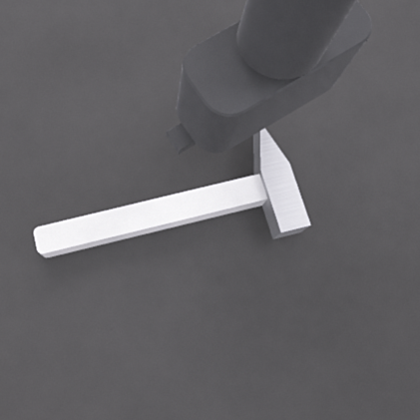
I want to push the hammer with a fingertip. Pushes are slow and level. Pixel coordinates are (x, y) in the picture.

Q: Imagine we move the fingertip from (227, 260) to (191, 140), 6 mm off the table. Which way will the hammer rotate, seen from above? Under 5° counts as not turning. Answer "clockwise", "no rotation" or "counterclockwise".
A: clockwise
